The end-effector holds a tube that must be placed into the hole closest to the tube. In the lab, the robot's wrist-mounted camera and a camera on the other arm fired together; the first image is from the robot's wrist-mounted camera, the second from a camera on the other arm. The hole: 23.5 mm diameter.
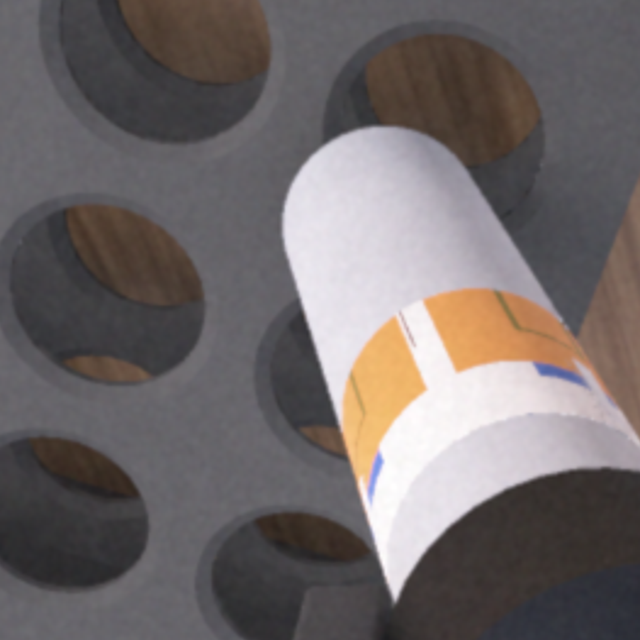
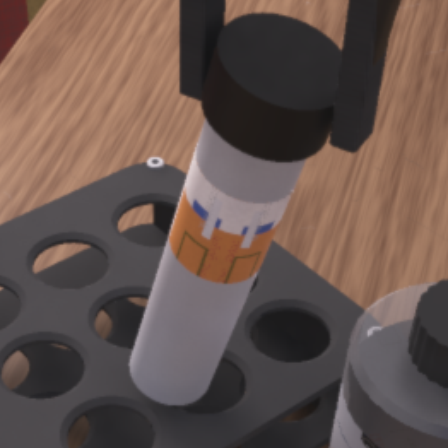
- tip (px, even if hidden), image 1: [381, 222]
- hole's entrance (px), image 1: [441, 141]
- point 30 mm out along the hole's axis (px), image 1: [419, 235]
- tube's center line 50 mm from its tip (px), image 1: [469, 411]
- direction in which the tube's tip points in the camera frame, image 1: [-0.25, -0.50, 0.83]
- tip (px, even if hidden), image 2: [169, 373]
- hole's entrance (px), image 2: [204, 379]
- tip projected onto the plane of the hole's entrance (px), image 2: [169, 386]
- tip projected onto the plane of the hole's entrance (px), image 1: [386, 206]

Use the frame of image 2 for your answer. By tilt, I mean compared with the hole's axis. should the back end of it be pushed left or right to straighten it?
left

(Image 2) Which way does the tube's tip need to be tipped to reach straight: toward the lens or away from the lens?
Toward the lens, by 8°.

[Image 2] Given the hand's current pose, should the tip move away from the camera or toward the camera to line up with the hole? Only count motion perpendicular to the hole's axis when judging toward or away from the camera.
away

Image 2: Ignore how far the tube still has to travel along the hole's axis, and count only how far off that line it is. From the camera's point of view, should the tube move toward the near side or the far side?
Toward the far side.
